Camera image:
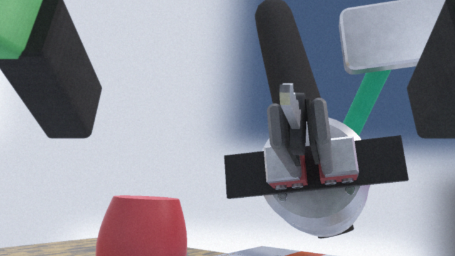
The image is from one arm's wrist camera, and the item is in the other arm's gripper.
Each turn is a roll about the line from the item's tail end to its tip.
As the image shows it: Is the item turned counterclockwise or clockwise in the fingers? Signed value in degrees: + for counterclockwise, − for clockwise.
-9

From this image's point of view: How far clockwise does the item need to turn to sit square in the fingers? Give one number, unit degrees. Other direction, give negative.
-9

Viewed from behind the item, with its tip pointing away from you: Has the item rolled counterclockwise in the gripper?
yes
